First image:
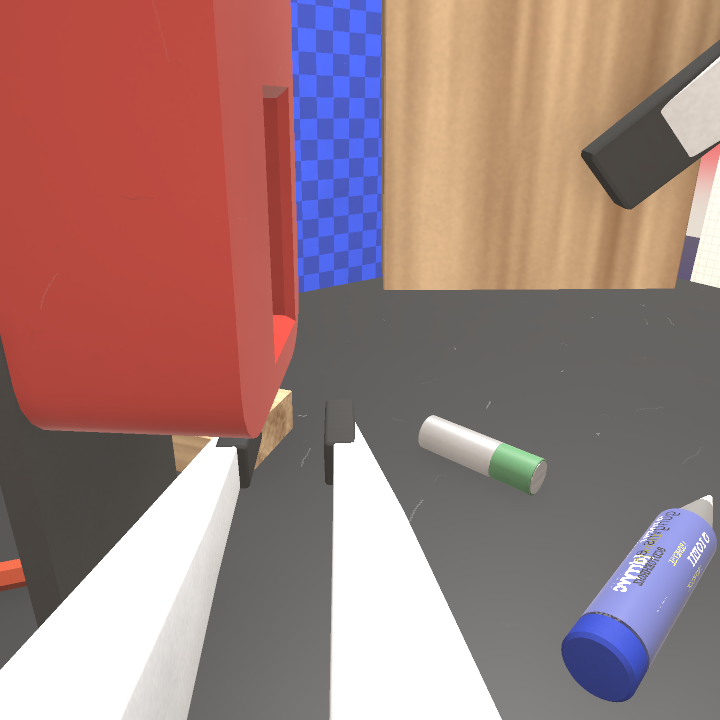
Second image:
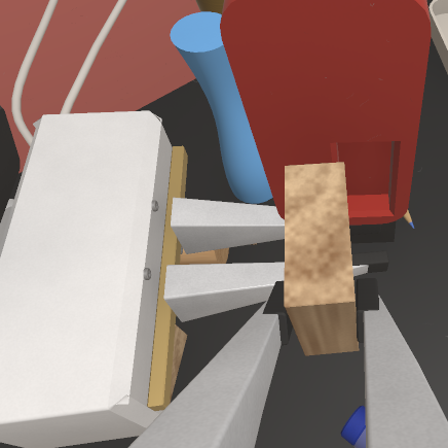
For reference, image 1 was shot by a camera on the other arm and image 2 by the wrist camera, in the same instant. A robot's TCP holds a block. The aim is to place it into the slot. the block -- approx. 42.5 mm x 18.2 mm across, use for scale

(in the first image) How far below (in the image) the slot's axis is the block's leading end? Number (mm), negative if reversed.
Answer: -13.8
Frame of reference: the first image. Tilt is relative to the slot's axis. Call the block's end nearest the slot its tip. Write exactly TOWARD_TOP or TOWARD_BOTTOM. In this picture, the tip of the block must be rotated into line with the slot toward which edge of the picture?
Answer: TOWARD_TOP
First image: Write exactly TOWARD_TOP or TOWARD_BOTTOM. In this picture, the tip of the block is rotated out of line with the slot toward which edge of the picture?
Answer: TOWARD_BOTTOM
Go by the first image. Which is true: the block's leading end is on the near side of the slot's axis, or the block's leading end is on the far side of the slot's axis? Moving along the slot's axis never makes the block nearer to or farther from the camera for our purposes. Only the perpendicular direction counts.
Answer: Near side
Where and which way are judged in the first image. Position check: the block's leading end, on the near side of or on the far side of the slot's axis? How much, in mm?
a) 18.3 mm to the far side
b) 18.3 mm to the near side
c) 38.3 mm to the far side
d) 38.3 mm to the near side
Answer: b
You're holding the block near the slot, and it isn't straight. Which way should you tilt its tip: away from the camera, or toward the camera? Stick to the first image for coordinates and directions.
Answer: away
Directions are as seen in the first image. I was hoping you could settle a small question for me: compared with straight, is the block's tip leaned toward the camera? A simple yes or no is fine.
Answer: Yes
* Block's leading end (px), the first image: [382, 145]
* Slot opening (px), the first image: [281, 224]
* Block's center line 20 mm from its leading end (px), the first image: [507, 144]
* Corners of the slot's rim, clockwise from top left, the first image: [265, 98], [286, 98], [293, 315], [276, 351]
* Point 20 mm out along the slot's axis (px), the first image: [383, 226]
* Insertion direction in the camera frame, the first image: [-1.00, -0.04, 0.04]
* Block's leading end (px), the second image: [321, 203]
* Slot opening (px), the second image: [366, 183]
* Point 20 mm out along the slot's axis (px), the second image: [368, 226]
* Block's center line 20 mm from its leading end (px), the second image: [323, 253]
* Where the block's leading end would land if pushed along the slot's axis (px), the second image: [321, 159]
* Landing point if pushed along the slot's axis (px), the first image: [260, 142]
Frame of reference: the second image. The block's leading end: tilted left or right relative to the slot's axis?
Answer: Left
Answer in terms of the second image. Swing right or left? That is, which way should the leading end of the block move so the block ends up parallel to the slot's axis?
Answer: Right
